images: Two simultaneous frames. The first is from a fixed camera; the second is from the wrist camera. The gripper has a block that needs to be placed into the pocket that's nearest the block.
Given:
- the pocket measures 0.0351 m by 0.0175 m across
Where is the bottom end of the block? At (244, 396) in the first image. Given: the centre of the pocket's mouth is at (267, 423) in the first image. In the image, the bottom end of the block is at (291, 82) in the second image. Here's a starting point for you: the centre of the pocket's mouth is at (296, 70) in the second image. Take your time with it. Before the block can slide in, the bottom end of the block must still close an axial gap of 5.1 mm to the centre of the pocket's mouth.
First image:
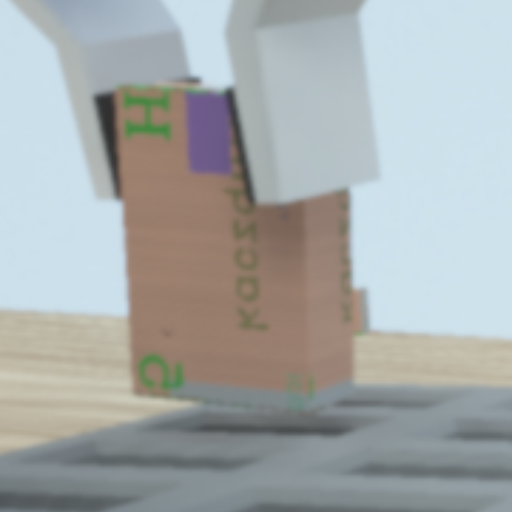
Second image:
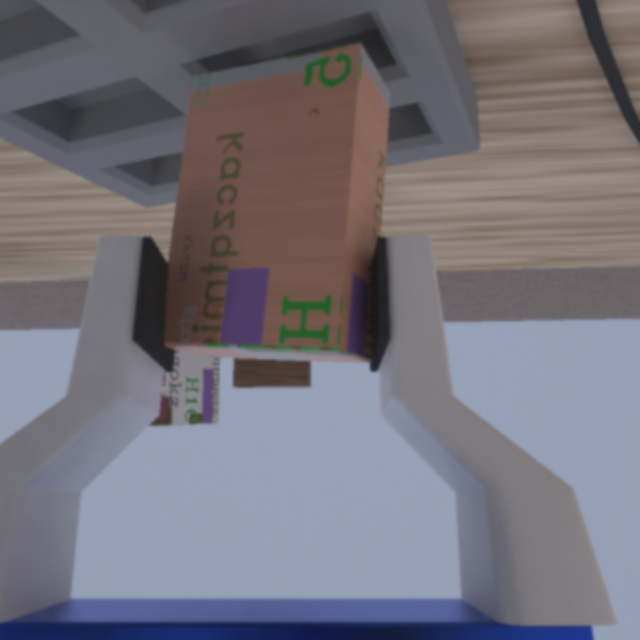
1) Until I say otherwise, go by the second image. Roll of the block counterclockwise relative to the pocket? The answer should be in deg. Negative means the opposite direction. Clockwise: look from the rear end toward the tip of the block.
1
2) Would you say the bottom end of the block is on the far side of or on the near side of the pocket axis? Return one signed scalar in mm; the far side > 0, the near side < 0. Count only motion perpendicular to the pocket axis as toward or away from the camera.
-4
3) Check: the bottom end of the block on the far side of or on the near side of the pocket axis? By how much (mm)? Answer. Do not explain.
4 mm to the near side
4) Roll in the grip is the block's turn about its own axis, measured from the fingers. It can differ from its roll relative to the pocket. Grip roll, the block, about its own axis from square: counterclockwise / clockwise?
counterclockwise
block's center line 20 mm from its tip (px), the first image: (240, 277)
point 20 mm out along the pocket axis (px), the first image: (257, 305)
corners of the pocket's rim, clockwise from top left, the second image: (193, 67), (368, 20), (397, 73), (240, 110)
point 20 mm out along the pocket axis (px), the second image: (296, 169)
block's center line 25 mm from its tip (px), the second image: (278, 212)
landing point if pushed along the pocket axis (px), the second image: (292, 57)
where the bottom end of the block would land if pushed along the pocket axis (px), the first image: (247, 427)
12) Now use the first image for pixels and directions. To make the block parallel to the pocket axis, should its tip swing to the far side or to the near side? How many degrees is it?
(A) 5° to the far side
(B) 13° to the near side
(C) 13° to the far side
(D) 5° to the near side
D
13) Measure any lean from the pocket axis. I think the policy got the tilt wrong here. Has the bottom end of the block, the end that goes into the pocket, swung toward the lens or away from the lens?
away
